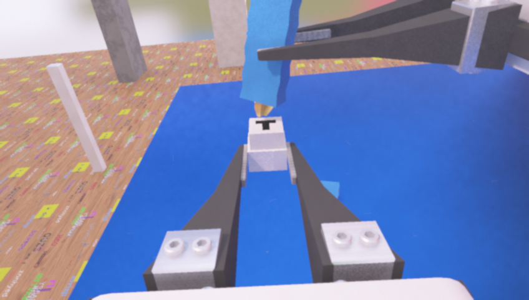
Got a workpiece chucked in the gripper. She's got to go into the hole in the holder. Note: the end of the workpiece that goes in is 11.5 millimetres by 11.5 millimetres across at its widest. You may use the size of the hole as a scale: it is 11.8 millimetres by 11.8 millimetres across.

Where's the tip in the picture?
(260, 115)

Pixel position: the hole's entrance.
(265, 125)

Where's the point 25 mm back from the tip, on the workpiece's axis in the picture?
(266, 71)

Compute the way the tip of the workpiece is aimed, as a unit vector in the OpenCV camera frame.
[-0.13, 0.88, 0.46]

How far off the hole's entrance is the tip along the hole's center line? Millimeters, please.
3.9 mm

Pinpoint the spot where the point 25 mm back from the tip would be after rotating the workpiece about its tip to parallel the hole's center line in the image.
(258, 72)

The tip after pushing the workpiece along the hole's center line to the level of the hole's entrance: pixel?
(261, 121)

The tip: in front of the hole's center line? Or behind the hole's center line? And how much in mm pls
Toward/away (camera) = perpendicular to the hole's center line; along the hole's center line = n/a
4.7 mm behind

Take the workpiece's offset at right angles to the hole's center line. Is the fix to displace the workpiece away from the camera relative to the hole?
No

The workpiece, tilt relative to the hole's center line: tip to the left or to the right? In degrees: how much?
10° left

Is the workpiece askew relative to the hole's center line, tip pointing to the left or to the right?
Left

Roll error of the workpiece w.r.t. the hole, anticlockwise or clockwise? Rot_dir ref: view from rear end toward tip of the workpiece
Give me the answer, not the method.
Clockwise

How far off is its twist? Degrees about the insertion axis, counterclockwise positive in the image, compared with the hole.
-27

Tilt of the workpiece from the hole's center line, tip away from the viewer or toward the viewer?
Toward
